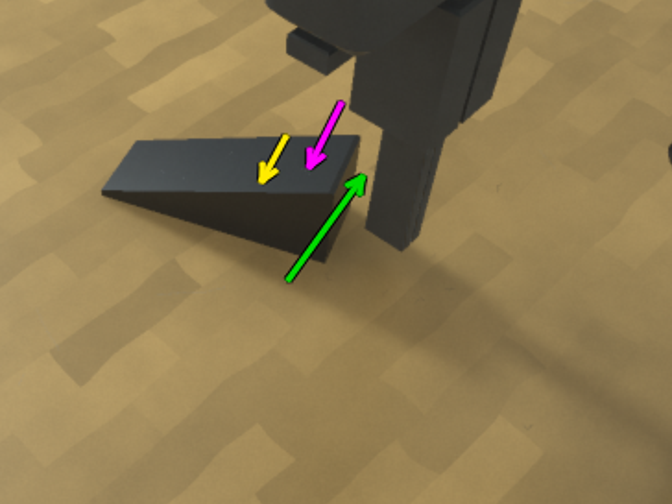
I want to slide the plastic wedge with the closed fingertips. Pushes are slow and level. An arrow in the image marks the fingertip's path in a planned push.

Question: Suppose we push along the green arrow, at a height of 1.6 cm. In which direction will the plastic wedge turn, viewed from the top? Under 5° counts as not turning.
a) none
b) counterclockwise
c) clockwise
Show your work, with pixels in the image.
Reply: The push goes from (288, 279) to (362, 177).
In the image, it goes mostly up.
The center of mass is at (256, 187). Projected to the push's height, it's at (256, 180).
The push's line passes right of the center of mass.
Pushing up, right of the center of mass, turns it counterclockwise.
Answer: b
